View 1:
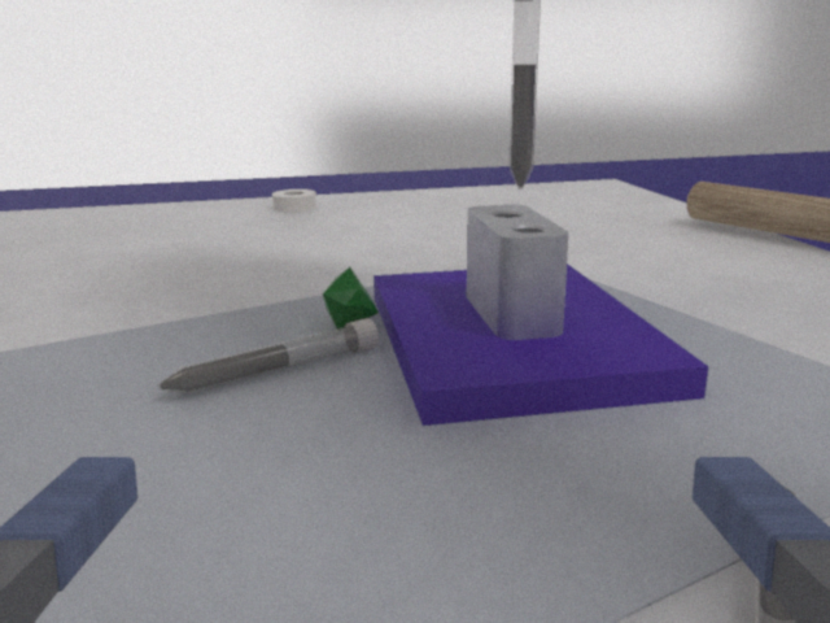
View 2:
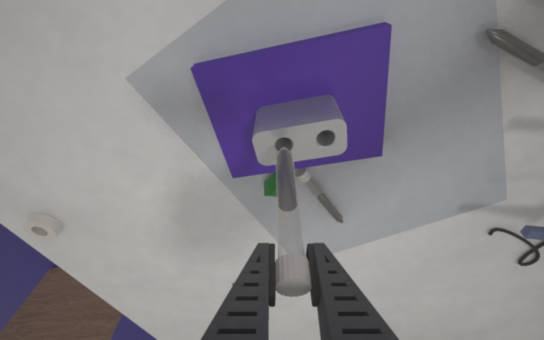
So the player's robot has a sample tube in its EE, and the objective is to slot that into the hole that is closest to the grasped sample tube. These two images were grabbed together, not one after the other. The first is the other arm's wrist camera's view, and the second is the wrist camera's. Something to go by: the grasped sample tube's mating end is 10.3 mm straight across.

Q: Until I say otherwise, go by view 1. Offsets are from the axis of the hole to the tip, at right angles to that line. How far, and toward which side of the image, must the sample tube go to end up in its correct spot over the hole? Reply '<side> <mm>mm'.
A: left 5.0mm
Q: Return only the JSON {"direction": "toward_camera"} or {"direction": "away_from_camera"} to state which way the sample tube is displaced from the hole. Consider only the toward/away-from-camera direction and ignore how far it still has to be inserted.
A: {"direction": "away_from_camera"}
